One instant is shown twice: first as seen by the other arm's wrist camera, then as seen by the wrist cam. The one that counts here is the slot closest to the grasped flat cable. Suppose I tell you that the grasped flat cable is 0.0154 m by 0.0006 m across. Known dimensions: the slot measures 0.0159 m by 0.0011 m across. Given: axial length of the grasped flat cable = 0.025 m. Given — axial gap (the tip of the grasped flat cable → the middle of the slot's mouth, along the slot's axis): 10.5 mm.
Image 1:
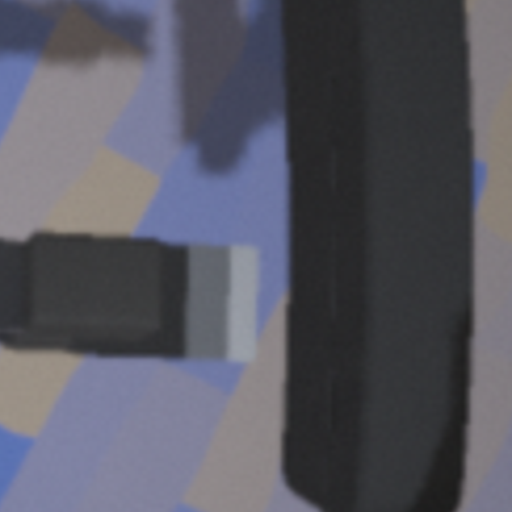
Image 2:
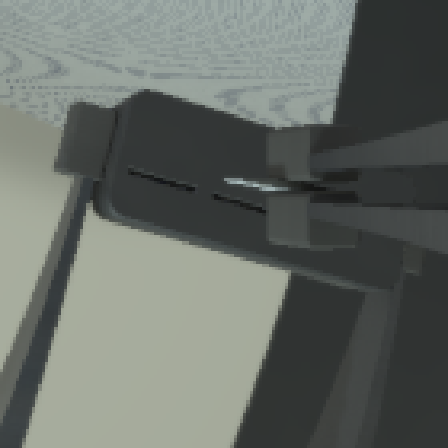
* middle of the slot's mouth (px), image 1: (335, 283)
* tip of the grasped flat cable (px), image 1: (255, 304)
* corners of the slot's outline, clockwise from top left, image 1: (333, 224), (337, 224), (335, 343), (332, 342)
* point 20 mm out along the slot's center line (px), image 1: (196, 285)
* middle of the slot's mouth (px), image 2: (245, 204)
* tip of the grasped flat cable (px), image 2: (255, 185)
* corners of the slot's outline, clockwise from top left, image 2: (214, 192), (276, 211), (275, 216), (213, 197)
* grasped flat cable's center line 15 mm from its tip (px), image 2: (288, 186)
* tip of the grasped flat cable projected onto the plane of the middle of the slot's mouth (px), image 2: (237, 188)
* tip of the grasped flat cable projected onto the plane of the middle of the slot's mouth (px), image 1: (325, 303)

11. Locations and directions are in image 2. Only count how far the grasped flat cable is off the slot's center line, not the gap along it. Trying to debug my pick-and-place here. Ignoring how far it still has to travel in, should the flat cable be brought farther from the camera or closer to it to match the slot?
Farther

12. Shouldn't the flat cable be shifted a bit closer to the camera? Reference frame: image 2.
No

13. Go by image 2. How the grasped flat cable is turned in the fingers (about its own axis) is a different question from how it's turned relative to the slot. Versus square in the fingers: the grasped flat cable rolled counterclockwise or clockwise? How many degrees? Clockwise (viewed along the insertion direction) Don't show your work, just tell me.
10° clockwise

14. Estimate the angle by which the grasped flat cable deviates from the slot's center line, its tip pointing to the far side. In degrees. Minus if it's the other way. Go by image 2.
-2

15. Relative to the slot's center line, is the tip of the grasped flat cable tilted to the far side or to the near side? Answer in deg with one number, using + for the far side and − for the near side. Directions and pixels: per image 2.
-2

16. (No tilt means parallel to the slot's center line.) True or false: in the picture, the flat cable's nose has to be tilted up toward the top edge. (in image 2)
False

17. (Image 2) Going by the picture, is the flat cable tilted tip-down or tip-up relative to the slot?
tip-up
